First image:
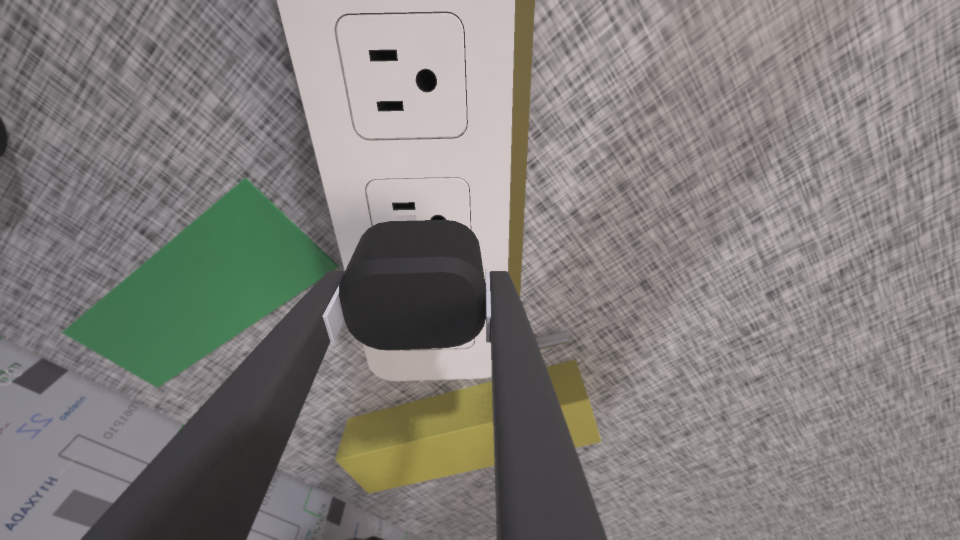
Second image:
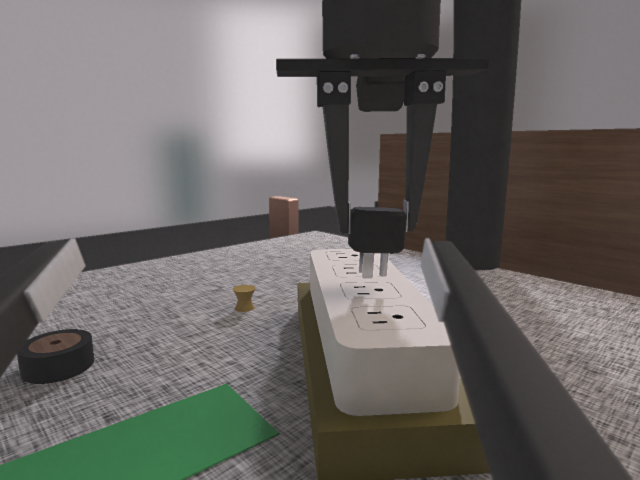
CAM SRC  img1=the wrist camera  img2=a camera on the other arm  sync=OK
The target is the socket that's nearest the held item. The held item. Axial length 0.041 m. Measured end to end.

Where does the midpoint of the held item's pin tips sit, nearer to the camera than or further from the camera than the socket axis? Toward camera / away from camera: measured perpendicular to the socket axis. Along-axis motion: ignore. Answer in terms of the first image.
nearer

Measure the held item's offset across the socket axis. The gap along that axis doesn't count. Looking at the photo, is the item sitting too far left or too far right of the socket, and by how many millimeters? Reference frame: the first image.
Too far right, 2.1 mm

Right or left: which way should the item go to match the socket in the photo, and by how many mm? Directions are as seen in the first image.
Left, 2.1 mm

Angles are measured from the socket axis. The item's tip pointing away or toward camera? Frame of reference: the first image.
away

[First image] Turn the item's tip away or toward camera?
toward

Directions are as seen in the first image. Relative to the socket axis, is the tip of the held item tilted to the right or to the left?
left

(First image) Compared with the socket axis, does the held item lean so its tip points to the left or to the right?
left

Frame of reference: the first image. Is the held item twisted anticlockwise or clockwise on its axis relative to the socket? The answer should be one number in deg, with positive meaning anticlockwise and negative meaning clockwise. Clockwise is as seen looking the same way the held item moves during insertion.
-1
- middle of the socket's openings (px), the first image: [421, 223]
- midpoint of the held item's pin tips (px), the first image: [424, 235]
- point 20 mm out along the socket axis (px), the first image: [413, 252]
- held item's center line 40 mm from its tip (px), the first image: [414, 309]
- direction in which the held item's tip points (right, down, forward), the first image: [-0.07, -0.51, 0.86]
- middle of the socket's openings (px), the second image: [369, 290]
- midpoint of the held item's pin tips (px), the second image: [373, 275]
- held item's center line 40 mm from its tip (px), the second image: [377, 211]
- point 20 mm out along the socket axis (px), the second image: [370, 258]
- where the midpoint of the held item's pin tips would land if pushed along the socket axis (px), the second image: [373, 289]
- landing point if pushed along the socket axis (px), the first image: [427, 222]

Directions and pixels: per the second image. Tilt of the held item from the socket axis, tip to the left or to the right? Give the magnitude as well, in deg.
left, 2°

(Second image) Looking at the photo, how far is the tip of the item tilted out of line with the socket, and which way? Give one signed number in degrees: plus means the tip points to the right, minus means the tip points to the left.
-2°

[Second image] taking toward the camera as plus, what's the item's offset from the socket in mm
-0.6 mm

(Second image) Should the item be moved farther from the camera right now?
No
